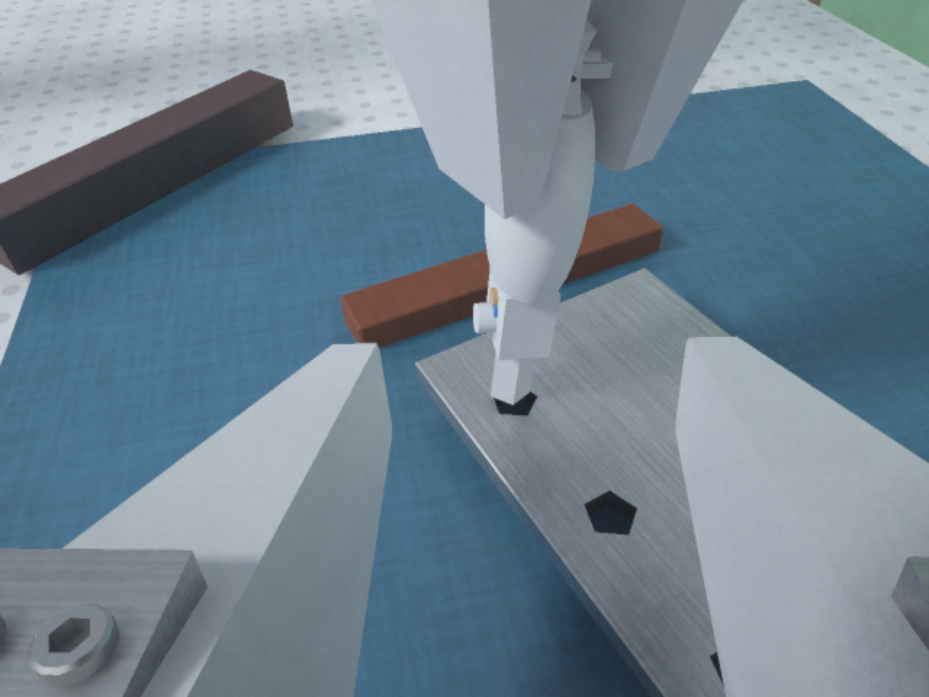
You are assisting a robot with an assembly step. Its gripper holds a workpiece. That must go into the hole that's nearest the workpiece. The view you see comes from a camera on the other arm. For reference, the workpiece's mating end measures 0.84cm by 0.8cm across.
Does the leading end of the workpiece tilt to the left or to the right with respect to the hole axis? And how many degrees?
left, 4°
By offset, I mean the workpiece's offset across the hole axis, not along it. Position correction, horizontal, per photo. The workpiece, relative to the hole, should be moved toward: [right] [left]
Right
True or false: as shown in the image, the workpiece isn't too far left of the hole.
False
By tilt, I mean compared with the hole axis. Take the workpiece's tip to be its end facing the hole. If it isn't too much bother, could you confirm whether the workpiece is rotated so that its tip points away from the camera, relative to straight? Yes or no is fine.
No
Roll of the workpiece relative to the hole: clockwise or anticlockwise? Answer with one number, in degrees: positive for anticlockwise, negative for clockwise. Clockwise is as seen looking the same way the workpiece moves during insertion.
-20
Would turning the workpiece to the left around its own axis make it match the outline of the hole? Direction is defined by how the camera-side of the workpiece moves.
no
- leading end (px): (508, 390)
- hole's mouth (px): (514, 400)
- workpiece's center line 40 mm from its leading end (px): (531, 228)
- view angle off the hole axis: 42°
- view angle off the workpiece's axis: 45°
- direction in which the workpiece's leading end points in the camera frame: [-0.06, 0.75, 0.66]
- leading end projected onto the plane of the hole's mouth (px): (508, 395)
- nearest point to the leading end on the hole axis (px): (514, 395)
